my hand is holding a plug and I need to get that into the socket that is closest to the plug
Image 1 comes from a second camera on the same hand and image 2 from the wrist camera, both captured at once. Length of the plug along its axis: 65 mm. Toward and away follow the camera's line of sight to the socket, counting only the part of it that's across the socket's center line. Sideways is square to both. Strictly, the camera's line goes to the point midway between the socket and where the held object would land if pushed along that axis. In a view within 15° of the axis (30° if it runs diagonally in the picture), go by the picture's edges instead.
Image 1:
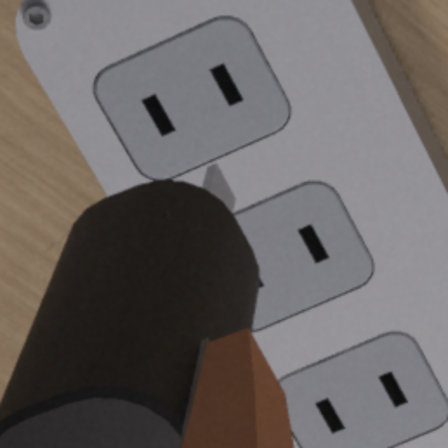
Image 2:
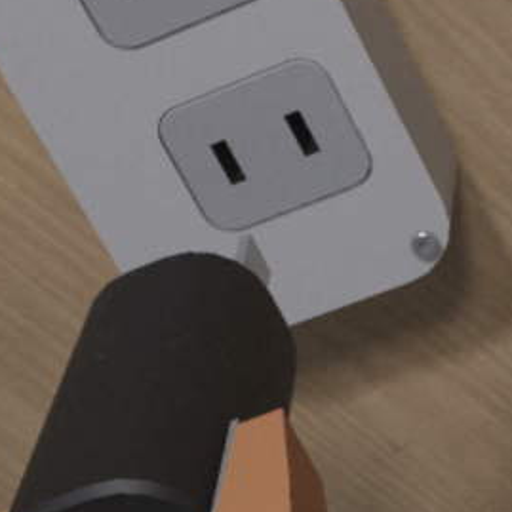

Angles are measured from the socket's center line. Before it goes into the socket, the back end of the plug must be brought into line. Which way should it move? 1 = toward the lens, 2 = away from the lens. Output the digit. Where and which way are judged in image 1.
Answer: 1
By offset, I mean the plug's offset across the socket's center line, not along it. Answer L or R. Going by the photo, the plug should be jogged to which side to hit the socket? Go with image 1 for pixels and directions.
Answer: L
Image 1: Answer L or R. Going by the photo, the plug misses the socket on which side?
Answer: R
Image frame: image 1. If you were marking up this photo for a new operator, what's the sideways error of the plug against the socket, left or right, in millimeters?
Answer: Right, 1.0 mm
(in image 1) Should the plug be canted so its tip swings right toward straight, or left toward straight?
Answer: Left
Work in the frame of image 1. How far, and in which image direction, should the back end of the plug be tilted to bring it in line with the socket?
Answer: 3° to the right
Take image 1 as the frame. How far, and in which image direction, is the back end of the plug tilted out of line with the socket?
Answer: 3° to the left
